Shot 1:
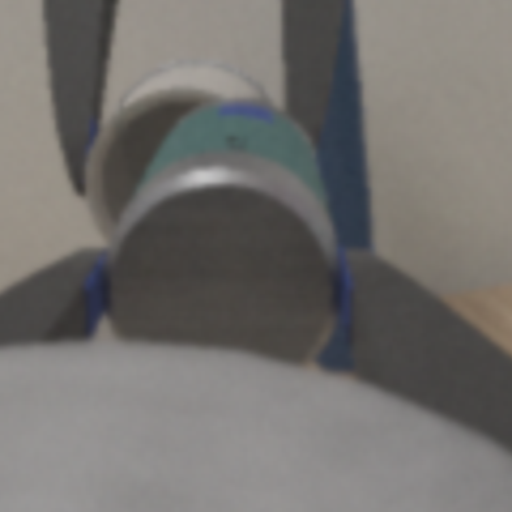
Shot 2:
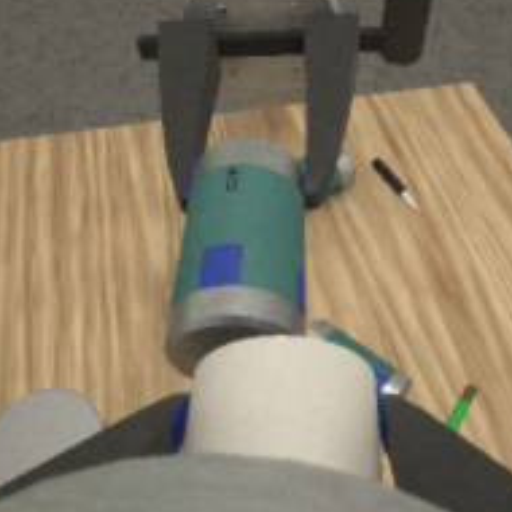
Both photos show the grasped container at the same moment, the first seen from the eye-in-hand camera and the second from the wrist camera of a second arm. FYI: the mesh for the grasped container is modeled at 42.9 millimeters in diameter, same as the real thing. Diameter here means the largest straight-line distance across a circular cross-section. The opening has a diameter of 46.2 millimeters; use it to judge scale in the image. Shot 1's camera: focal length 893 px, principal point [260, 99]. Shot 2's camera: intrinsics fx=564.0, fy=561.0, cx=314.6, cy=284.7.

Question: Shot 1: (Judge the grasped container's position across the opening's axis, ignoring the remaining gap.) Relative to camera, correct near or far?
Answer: Far
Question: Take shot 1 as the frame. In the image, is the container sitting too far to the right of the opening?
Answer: Yes
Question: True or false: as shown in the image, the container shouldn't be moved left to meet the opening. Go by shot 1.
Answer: False
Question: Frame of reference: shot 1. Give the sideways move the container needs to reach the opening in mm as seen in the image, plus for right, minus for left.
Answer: -13.3 mm
